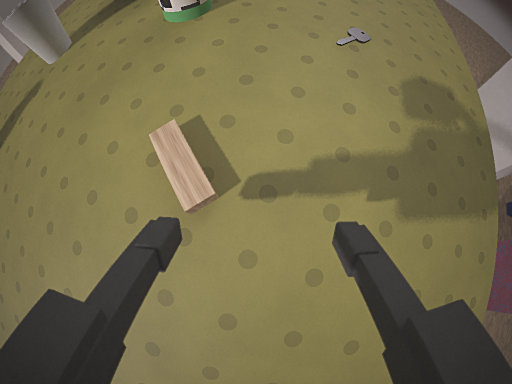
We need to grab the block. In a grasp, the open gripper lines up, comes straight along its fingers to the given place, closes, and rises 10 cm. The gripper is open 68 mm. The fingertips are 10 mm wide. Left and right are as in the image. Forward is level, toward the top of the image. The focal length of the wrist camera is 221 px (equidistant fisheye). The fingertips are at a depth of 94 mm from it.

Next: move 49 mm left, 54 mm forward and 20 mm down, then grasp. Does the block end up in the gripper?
No.

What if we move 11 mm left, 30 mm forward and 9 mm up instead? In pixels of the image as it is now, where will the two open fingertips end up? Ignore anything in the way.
(157, 160) and (310, 162)

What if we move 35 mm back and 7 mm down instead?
(186, 302) and (328, 306)
